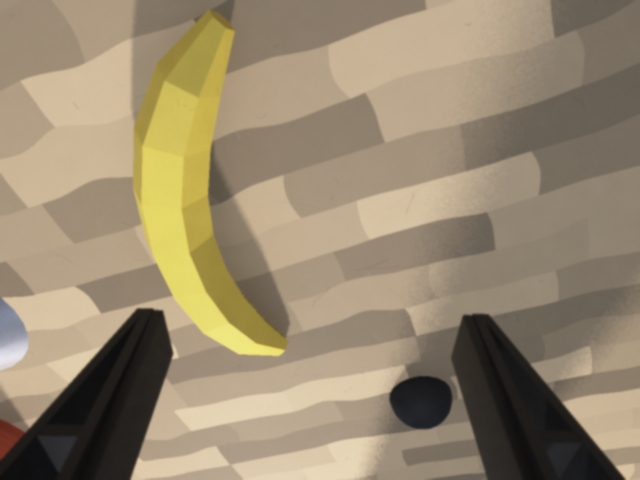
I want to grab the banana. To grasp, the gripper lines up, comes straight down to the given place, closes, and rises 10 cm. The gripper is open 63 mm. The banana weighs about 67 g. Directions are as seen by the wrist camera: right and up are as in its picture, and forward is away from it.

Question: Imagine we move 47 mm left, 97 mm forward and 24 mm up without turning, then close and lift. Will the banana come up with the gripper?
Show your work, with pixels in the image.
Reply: Open fingertips: (135, 230) and (281, 232)
Their height above the table: 6 mm
Way in: clear.
The fingers overlap it by 19 mm from their tips.
Width at the pads: 30 mm
Once gripped, the pads press on it about 5° from head-on.
Weight: about 67 g
Center of mass: (198, 234), 8 mm horizontally from the middle of where it's gripped
The pads can hold that.
Answer: Yes

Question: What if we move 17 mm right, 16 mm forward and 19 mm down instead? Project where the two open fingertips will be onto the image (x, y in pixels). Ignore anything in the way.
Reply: (255, 395) and (502, 398)

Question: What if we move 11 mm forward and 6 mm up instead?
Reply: (183, 296) and (442, 300)
